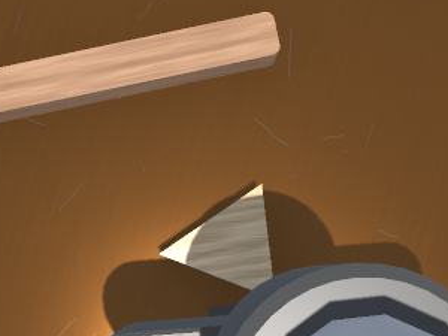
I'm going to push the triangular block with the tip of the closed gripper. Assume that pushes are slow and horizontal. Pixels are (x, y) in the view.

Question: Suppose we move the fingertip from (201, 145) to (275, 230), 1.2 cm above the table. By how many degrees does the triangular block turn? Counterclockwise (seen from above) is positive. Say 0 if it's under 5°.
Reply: -52
